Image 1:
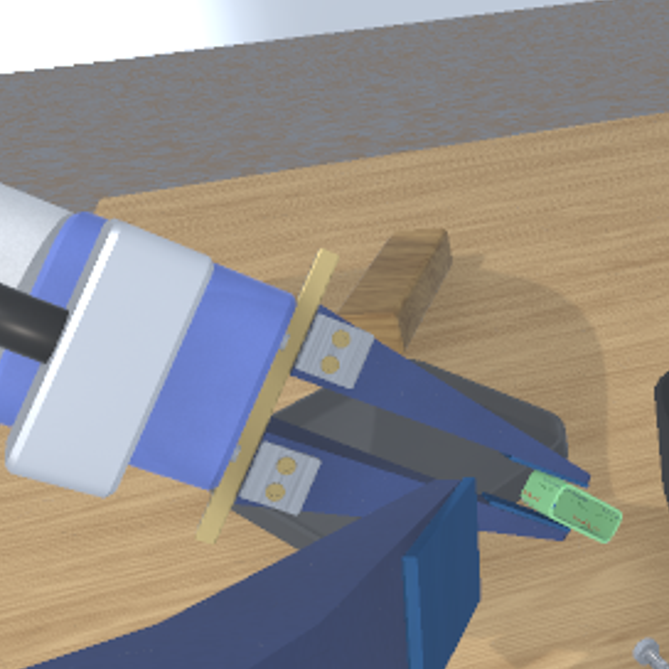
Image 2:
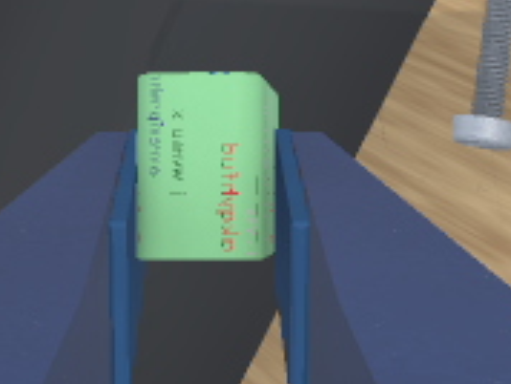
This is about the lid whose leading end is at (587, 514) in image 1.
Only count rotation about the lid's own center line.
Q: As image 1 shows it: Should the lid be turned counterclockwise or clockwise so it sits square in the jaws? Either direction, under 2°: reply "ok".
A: Counterclockwise
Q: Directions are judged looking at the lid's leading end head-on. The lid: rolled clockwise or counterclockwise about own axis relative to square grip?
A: Clockwise
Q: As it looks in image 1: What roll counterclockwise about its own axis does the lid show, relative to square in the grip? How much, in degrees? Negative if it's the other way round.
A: -7
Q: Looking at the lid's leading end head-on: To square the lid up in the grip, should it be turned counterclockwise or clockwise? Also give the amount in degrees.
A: Counterclockwise, 7°
